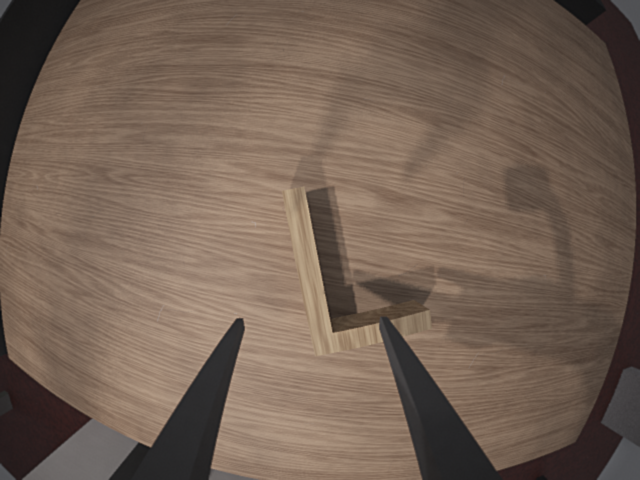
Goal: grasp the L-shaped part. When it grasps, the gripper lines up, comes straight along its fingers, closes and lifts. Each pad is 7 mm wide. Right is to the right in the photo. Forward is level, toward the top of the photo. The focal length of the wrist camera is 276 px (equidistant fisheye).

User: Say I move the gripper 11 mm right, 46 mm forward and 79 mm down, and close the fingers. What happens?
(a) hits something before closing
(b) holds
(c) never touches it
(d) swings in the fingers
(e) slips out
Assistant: b
